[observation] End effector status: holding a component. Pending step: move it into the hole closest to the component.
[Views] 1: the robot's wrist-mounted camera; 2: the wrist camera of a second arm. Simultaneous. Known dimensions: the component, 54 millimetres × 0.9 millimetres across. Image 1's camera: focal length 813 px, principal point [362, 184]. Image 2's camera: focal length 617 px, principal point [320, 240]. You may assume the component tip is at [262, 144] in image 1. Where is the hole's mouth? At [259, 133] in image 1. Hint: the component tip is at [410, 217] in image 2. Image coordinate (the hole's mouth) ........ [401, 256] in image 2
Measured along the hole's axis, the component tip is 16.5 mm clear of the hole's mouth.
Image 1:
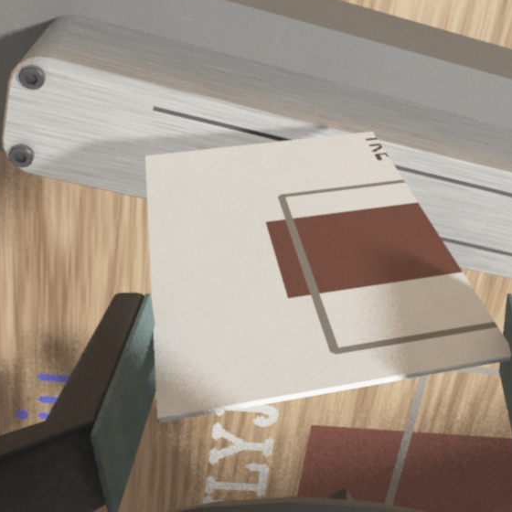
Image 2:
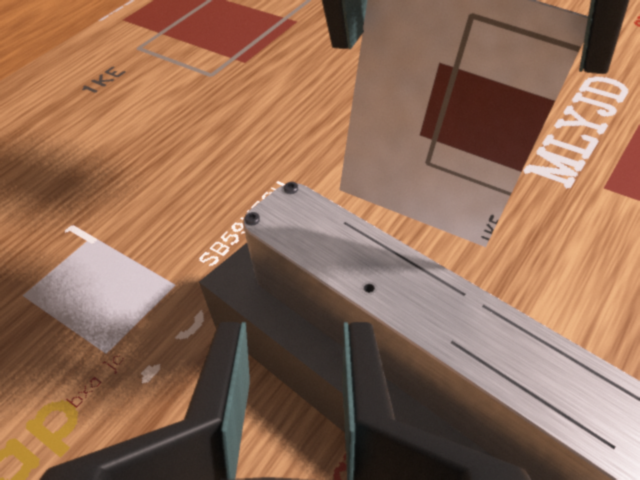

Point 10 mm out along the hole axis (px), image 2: [401, 238]
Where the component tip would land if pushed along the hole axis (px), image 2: [409, 248]
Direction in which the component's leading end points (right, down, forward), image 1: [-0.25, -0.46, 0.85]
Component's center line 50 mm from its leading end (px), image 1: [301, 257]

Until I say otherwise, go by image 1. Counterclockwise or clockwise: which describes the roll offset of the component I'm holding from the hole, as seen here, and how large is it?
Counterclockwise, 17.5°.

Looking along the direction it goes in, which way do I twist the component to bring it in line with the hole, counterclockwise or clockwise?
Twist it 17.5° clockwise.

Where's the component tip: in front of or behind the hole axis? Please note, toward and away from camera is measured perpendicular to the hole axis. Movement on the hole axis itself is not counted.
In front

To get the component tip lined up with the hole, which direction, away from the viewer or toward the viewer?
Away

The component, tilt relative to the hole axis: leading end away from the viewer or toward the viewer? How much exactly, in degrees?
Away, 1.3°

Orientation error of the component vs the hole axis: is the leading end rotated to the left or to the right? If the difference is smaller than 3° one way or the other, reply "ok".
Left

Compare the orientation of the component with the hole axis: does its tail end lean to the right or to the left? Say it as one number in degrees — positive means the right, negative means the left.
9.1
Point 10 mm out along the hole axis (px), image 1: [258, 150]
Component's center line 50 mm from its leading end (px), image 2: [444, 104]

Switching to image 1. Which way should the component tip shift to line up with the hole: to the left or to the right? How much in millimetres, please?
Left, 1.0 mm

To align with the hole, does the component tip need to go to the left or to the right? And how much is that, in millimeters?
Left, 1.0 mm
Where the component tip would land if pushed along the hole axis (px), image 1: [263, 116]

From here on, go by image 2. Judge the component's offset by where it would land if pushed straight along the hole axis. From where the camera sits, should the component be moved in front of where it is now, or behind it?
in front

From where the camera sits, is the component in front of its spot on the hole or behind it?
behind
